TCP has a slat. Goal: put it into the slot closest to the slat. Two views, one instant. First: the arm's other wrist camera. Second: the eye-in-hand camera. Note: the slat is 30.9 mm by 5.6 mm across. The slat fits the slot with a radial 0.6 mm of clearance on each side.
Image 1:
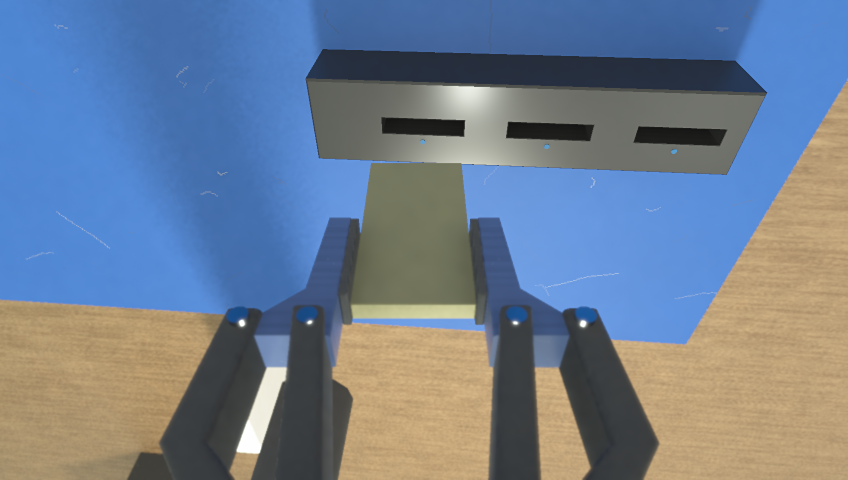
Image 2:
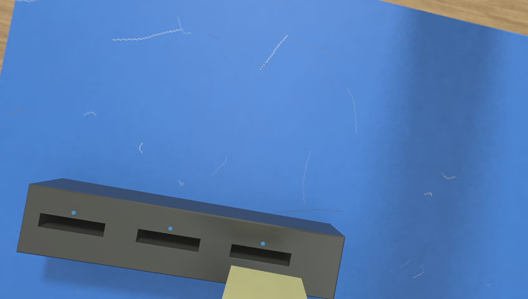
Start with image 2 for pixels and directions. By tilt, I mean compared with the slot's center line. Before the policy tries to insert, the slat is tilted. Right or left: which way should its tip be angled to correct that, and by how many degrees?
Left, 4.0 degrees

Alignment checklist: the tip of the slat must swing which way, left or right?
left

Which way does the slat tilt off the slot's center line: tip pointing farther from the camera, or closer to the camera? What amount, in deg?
farther, 1.1 degrees
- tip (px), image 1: (416, 169)
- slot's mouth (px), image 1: (422, 127)
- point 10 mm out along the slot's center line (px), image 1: (420, 140)
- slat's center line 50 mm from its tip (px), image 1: (414, 272)
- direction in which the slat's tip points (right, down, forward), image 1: [0.00, -0.66, 0.75]
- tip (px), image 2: (265, 278)
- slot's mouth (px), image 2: (260, 255)
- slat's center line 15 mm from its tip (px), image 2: (265, 294)
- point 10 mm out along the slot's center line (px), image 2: (261, 262)
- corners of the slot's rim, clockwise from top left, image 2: (231, 244), (291, 253), (289, 266), (229, 257)
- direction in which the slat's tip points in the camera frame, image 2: [0.00, 0.00, 1.00]
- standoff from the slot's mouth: 28.9 mm
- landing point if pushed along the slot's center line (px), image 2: (260, 254)
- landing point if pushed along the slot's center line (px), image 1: (422, 127)

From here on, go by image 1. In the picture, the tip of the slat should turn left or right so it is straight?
right

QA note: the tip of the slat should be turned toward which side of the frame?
Right
